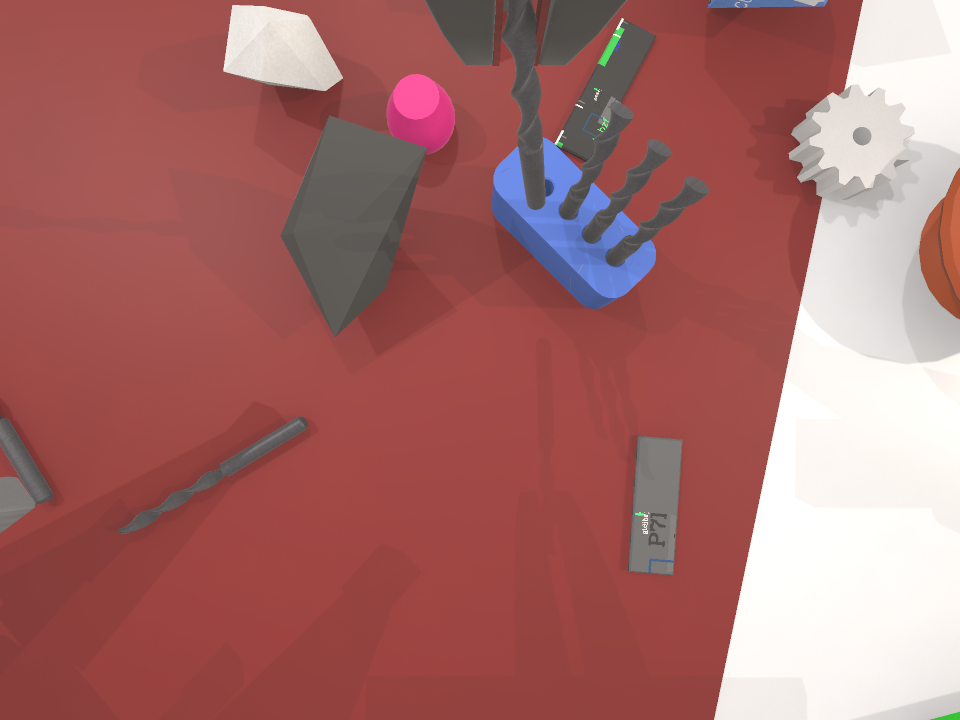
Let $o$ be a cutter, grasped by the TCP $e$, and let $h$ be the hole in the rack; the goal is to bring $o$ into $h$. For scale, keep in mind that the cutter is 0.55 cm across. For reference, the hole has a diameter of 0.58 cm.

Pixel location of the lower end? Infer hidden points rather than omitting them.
(536, 201)
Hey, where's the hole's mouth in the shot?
(545, 187)
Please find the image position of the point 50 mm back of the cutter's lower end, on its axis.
(526, 98)
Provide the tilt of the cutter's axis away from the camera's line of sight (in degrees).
21.1 deg
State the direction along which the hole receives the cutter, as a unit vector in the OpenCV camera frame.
[0.00, 0.03, 1.00]
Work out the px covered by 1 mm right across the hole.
3.0
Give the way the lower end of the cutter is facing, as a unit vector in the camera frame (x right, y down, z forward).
[0.16, 0.04, 0.99]
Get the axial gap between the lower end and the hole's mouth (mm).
18 mm
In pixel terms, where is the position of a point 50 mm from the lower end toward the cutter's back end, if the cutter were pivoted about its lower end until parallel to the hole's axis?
(569, 98)
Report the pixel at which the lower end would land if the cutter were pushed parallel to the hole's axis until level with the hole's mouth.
(529, 222)
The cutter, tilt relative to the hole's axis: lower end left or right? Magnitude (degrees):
right, 8.6 deg
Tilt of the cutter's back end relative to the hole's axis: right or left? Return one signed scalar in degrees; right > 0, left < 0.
-8.6
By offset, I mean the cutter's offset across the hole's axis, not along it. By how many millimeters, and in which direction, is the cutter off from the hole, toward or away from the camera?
13 mm toward the camera
